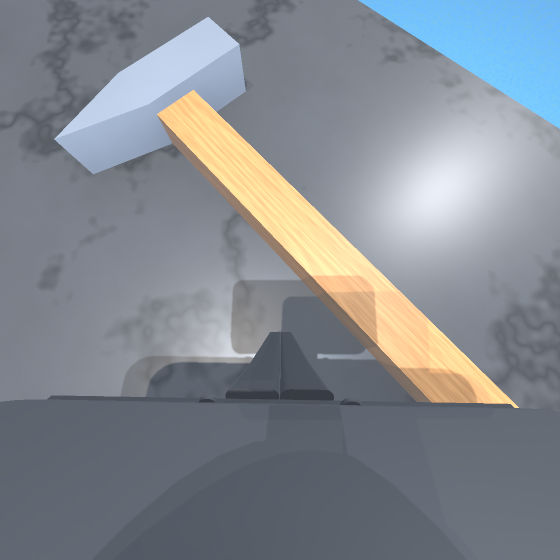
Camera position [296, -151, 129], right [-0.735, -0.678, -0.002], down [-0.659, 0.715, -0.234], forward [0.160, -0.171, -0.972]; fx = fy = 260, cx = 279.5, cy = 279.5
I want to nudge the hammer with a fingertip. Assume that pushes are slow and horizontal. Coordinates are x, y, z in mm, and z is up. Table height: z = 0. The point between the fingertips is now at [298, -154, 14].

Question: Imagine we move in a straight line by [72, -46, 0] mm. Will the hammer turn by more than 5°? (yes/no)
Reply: yes

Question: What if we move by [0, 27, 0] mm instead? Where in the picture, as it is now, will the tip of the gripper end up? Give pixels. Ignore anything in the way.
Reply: [236, 384]
